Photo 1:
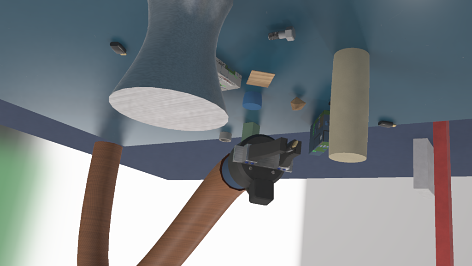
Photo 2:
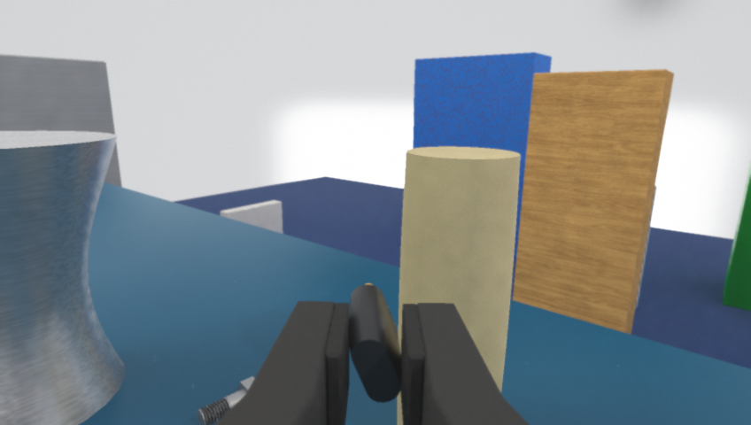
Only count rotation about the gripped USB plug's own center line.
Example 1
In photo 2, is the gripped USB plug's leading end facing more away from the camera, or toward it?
Away

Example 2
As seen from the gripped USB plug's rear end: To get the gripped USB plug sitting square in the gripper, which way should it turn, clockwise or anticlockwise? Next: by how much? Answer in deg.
Clockwise, 21 degrees
